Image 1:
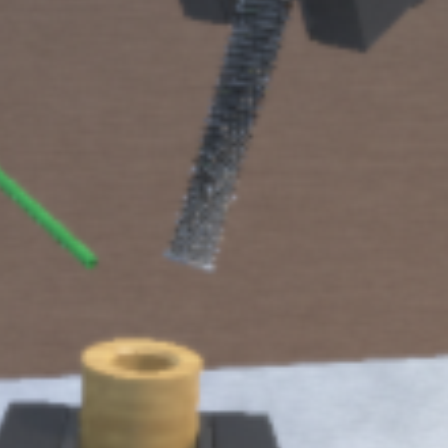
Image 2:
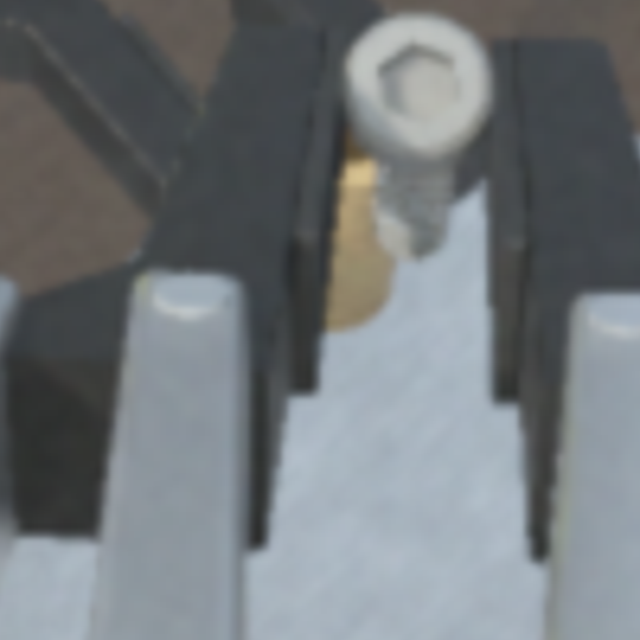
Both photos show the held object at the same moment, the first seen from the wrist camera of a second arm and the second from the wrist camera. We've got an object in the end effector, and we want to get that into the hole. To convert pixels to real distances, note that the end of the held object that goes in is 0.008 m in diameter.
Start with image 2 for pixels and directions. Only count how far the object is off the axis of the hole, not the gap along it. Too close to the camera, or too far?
Too close.
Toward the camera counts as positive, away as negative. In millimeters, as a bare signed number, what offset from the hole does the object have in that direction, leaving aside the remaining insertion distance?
16.9
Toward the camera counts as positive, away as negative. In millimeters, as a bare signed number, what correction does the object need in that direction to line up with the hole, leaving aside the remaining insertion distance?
-16.9
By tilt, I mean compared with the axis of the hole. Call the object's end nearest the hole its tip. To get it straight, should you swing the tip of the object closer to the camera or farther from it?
closer
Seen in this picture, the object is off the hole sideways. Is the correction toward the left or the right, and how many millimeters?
Toward the left, 8.2 mm
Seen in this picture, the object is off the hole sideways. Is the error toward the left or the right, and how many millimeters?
Toward the right, 8.2 mm
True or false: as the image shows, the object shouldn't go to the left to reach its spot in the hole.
False
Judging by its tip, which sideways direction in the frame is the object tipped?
Right
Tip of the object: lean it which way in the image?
Left
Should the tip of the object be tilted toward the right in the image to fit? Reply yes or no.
no
